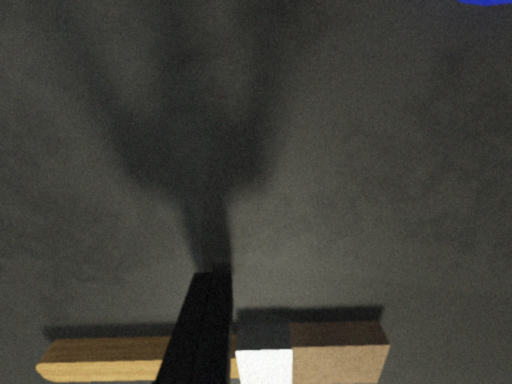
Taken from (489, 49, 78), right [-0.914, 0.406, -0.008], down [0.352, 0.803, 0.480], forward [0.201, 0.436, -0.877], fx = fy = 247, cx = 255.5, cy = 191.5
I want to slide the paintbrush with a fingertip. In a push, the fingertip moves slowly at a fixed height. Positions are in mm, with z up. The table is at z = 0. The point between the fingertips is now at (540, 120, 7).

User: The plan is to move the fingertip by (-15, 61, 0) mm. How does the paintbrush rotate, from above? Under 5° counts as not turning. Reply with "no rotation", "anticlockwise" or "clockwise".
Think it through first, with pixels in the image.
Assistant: The push goes from (214, 288) to (297, 356).
In the image, it goes mostly right.
The center of mass is at (232, 356).
The push's line passes above the center of mass.
Pushing right, above the center of mass, turns it clockwise.
Answer: clockwise
